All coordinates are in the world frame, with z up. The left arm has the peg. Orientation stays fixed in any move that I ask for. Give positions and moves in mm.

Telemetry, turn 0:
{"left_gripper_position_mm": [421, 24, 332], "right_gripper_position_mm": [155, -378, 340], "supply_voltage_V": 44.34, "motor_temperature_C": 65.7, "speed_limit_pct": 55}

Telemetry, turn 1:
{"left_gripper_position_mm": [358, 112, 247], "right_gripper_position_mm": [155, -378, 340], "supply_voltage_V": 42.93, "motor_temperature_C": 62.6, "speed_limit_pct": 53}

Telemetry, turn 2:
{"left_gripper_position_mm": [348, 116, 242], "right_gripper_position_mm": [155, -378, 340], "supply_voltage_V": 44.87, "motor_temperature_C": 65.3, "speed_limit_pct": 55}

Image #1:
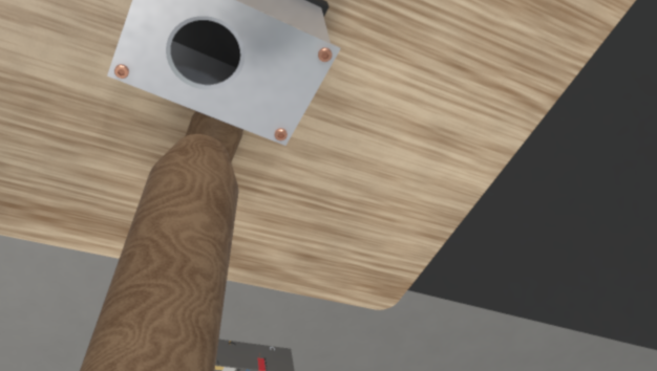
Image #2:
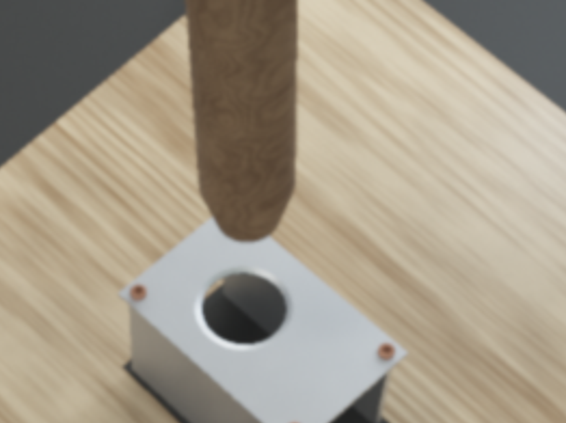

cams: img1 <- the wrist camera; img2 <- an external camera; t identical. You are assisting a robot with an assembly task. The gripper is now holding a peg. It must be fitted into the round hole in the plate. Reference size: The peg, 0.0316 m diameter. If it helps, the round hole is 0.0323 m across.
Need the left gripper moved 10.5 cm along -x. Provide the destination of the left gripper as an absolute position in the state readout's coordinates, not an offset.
[243, 116, 242]

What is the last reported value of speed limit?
55%
